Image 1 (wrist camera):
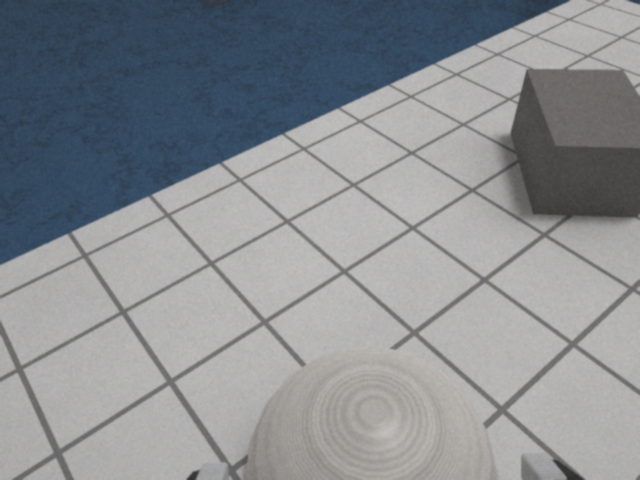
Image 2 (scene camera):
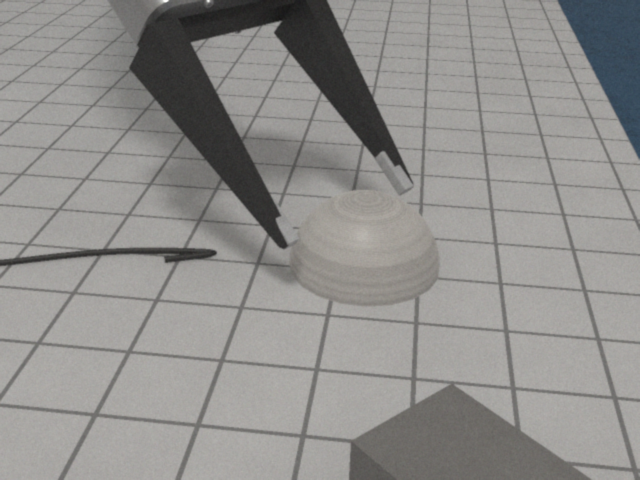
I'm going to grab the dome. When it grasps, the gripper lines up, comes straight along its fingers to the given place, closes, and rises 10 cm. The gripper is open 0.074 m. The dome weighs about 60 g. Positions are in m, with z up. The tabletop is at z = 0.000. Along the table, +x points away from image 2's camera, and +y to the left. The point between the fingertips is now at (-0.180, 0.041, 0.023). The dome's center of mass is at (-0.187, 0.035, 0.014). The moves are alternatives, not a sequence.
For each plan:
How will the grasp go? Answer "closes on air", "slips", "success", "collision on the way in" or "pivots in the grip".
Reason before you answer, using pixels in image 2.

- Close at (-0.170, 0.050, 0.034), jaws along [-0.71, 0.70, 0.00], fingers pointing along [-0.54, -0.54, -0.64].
Open fingertips: (279, 209) and (385, 164)
Their height above the table: 0.034 m
Way in: clear.
Between the pads: nothing. They close 0.004 m short of it.
Answer: closes on air

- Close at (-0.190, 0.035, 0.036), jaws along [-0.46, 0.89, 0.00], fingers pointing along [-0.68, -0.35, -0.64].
Open fingertips: (294, 217) and (433, 187)
Their height above the table: 0.036 m
Way in: clear.
The fingers overlap it by 0.003 m from their tips.
They meet a corner or a slope.
That's too steep for friction to hold.
Answer: slips
